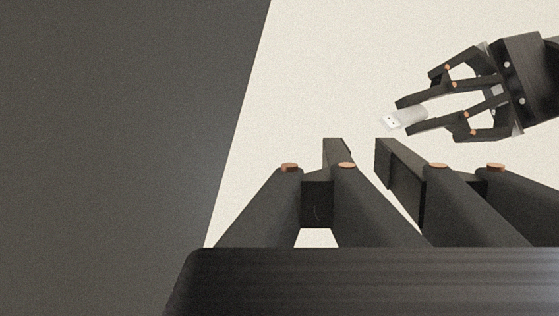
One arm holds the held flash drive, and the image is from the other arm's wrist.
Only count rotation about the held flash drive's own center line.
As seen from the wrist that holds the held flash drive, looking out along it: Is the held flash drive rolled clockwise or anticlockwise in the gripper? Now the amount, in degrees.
clockwise, 24°
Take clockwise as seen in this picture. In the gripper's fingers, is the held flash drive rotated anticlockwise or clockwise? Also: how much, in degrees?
anticlockwise, 24°
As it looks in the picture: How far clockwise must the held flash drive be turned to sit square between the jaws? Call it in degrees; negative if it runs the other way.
24
